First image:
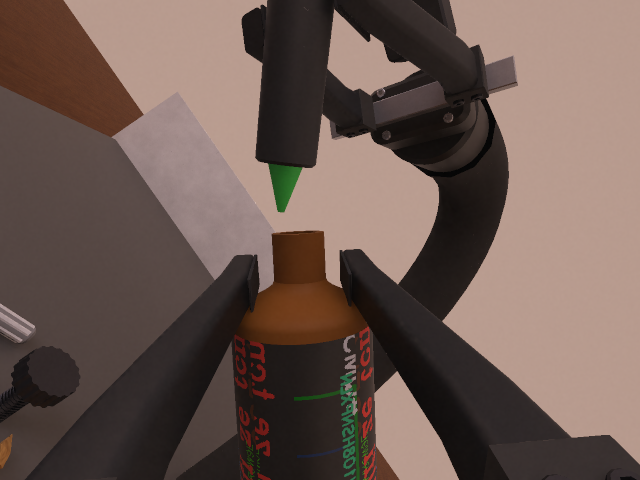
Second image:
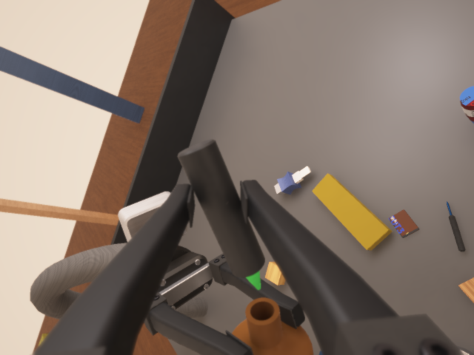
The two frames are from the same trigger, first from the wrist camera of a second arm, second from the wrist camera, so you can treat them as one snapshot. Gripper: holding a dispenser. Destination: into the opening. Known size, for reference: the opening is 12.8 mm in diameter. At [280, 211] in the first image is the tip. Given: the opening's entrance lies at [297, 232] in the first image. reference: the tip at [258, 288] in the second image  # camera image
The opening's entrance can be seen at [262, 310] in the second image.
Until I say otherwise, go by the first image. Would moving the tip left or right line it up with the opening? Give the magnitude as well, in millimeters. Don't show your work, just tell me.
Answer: Right, 5 mm
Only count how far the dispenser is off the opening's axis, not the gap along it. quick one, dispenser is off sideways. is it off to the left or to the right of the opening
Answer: to the left
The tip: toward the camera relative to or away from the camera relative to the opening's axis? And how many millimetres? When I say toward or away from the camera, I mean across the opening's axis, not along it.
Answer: Toward, 6 mm
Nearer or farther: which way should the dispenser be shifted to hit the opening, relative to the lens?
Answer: Farther
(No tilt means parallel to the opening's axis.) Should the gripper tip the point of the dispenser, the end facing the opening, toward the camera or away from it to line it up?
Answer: Toward the camera
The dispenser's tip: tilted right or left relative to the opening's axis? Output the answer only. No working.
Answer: Left
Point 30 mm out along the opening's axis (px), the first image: [293, 144]
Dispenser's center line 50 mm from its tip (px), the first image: [297, 44]
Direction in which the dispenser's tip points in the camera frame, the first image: [-0.12, 0.96, 0.24]
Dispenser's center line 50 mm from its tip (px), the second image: [224, 210]
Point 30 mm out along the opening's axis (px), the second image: [254, 263]
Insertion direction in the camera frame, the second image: [0.15, 0.94, 0.31]
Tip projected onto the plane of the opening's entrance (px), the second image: [260, 299]
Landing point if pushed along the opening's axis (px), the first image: [282, 234]
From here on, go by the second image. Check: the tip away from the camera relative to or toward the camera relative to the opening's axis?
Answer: Away
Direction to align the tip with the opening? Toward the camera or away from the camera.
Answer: Toward
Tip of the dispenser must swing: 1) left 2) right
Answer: 1
